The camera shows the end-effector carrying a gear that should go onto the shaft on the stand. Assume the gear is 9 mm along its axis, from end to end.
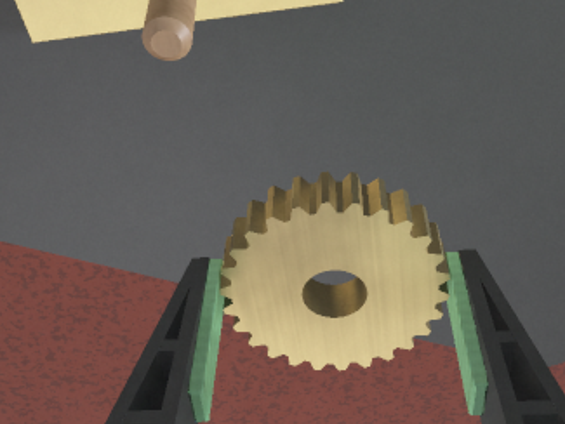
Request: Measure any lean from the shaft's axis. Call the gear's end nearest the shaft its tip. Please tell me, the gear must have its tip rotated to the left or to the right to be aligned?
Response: To the left.
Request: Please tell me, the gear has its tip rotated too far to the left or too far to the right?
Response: Too far to the right.
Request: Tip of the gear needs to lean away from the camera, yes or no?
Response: No
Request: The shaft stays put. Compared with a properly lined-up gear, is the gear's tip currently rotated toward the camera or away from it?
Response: The tip is rotated 5° away from the camera.
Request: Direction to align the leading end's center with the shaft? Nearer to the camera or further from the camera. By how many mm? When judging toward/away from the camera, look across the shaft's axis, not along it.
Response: Nearer, 21 mm
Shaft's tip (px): [166, 44]
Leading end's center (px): [333, 261]
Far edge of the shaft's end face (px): [167, 57]
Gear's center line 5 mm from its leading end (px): [334, 279]
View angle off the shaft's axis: 31°
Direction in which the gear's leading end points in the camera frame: [0.00, -0.63, 0.78]
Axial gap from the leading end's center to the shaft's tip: 42 mm
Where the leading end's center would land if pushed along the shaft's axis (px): [319, 130]
